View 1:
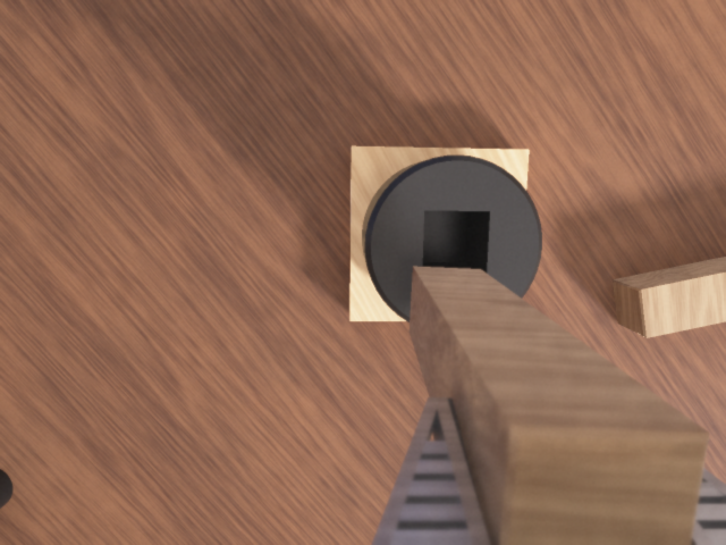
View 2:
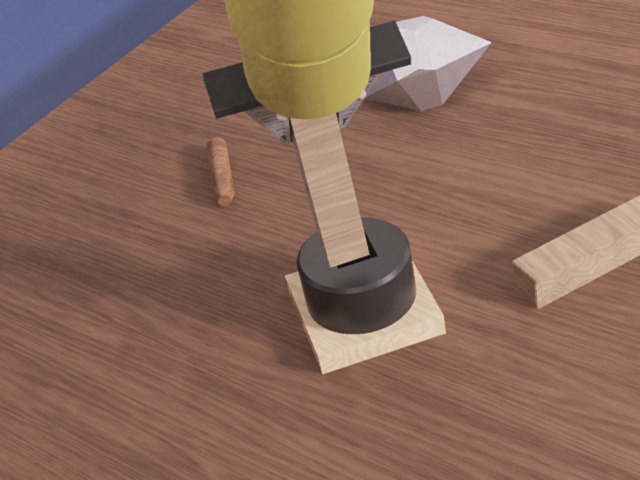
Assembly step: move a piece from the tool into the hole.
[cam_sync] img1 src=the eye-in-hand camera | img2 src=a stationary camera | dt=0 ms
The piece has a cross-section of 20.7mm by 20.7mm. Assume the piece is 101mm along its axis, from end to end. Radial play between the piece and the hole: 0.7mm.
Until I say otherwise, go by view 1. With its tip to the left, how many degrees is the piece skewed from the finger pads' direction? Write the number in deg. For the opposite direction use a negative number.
-3
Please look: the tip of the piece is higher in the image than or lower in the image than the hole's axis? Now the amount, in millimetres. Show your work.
Tip at [444, 300], hole at [456, 243]
Gap along the axis ≈ 15.3 mm
Pushed straight in, it lands at [435, 289]
Its miss has a component of 45.7 px toward the bottom of the picture
Scale that way ≈ 2.92 px/mm
Offset = 45.7 / 2.92 = 15.7 mm
Answer: Lower, 15.7 mm
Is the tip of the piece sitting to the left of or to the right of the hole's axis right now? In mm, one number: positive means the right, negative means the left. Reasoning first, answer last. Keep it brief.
Tip at [444, 300], hole at [456, 243]
Gap along the axis ≈ 15.3 mm
Pushed straight in, it lands at [435, 289]
Its miss has a component of 19.7 px to the left
Scale that way ≈ 2.94 px/mm
Offset = 19.7 / 2.94 = 6.7 mm
Answer: -6.7
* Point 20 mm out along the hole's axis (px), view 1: [471, 252]
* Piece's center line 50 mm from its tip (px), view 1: [483, 356]
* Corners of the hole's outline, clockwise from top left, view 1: [424, 210], [490, 211], [486, 276], [422, 276]
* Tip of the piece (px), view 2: [344, 249]
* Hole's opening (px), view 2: [352, 250]
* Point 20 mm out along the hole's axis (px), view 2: [346, 221]
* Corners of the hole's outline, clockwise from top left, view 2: [326, 244], [365, 231], [378, 256], [338, 269]
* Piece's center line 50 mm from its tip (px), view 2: [325, 173]
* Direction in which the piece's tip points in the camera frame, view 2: [0.21, 0.75, 0.63]
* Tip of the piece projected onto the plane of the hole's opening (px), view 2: [349, 271]
